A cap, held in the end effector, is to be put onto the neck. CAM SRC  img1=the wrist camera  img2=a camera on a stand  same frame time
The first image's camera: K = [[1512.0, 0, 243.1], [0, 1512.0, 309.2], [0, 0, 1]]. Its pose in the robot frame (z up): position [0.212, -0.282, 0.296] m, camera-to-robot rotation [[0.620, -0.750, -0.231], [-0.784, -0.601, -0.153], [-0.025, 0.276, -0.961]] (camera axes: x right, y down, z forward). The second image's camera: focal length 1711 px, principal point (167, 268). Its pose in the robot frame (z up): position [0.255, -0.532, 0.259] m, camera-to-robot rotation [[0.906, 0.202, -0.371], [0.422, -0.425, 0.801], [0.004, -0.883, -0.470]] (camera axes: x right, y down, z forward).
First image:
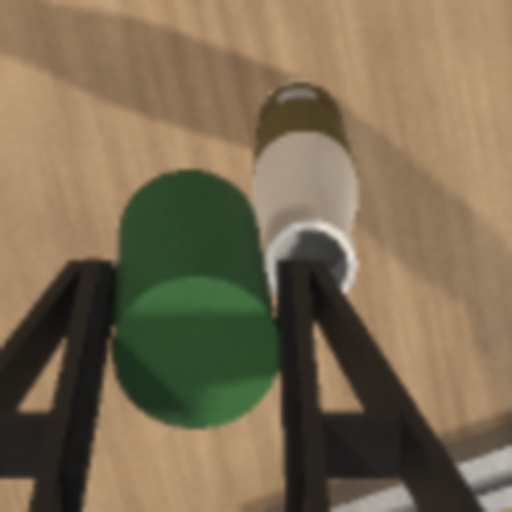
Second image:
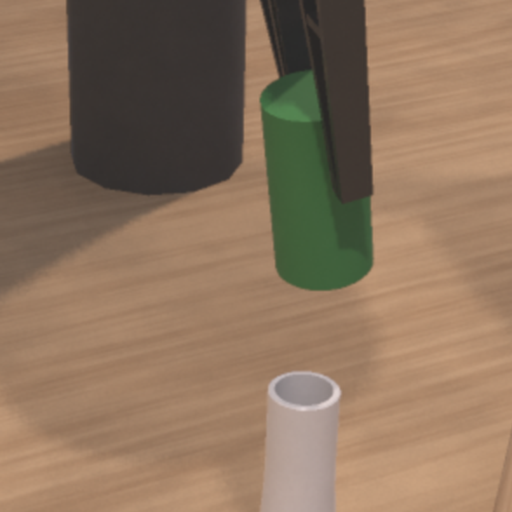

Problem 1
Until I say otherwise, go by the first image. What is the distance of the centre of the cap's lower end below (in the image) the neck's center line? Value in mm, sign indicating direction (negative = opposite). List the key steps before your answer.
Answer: Leading end at (188, 235), neck at (310, 266)
Gap along the axis ≈ 14.5 mm
Pushed straight on, it lands at (195, 208)
Its miss has a component of 57.2 px up in the image
Scale that way ≈ 7.91 px/mm
Offset = 57.2 / 7.91 = 7.2 mm
Final answer: -7.2
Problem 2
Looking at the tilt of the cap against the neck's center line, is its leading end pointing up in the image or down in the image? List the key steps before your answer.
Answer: Leading end at (188, 235)
30 mm back along its center line: (196, 349)
If it were straight, that would be at (170, 308)
The difference has a component of 42.2 px down in the image
At about 10.1 px/mm, that's 42.2 / 10.1 = 4.2 mm
Its rear end leans asin(4.2 / 30) = 8° that way, so its leading end points up in the image
Final answer: up
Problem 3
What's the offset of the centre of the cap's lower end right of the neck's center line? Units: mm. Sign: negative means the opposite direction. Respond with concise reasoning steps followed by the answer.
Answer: Leading end at (188, 235), neck at (310, 266)
Gap along the axis ≈ 14.5 mm
Pushed straight on, it lands at (195, 208)
Its miss has a component of 114.3 px left
Scale that way ≈ 8.12 px/mm
Offset = 114.3 / 8.12 = 14.1 mm
Final answer: -14.1
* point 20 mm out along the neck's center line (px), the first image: (313, 310)
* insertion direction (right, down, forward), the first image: [0.02, -0.28, 0.96]
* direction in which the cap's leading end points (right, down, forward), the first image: [-0.06, -0.41, 0.91]
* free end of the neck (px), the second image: (304, 389)
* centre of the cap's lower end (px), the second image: (324, 263)
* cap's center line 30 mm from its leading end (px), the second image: (312, 102)
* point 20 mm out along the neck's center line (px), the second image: (309, 278)
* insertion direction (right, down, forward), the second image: [0.00, 0.88, 0.47]
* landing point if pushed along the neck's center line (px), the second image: (320, 340)
